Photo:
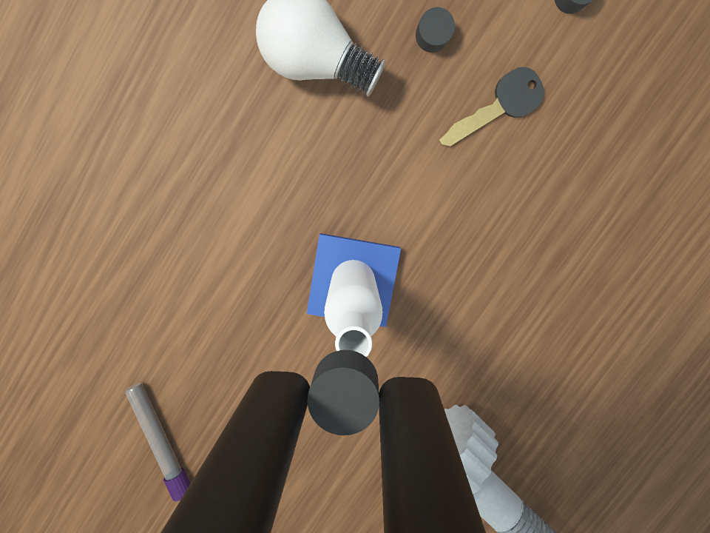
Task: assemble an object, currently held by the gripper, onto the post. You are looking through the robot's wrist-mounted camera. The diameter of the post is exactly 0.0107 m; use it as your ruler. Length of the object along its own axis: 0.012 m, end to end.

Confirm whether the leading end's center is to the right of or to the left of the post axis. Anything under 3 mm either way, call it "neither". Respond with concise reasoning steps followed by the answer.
Leading end at [345, 380], post at [353, 344]
Gap along the axis ≈ 23.5 mm
Pushed straight on, it lands at [347, 348]
Its miss has a component of 6.6 px to the left
Scale that way ≈ 3.46 px/mm
Offset = 6.6 / 3.46 = 1.9 mm
=> neither

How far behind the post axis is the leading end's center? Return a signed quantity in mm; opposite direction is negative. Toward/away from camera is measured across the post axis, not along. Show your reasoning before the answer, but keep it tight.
Leading end at [345, 380], post at [353, 344]
Gap along the axis ≈ 23.5 mm
Pushed straight on, it lands at [347, 348]
Its miss has a component of 4.0 px away from the viewer
Scale that way ≈ 3.32 px/mm
Offset = 4.0 / 3.32 = 1.2 mm
=> 1.2

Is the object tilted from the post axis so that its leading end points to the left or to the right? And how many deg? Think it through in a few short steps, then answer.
Leading end at [345, 380]
10 mm back along its center line: [343, 398]
If it were straight, that would be at [345, 398]
The difference has a component of 1.6 px to the left
At about 4.53 px/mm, that's 1.6 / 4.53 = 0.4 mm
Its rear end leans asin(0.4 / 10) = 2° that way, so its leading end points to the right
=> 2° right

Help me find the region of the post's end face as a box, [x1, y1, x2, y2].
[335, 326, 372, 362]

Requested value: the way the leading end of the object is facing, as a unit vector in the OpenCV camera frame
[0.03, -0.16, 0.99]

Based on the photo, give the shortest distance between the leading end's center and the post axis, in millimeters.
2.3
